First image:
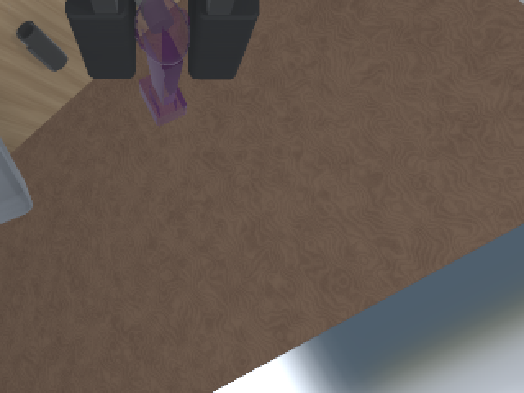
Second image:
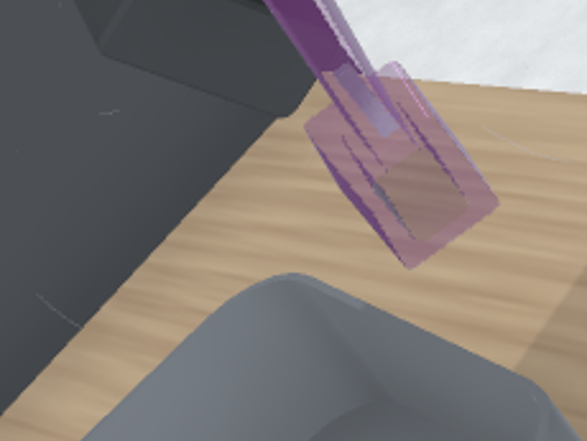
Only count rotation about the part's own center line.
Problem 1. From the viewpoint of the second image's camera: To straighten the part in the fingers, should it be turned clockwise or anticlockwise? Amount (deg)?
anticlockwise, 26 degrees

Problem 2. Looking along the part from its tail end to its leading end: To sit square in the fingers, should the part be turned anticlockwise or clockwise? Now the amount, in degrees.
clockwise, 26 degrees

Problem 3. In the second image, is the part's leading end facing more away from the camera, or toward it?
toward

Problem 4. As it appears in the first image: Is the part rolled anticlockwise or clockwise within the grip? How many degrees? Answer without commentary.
anticlockwise, 26 degrees

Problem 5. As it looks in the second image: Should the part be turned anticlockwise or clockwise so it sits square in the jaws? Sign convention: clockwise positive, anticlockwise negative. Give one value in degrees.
-26
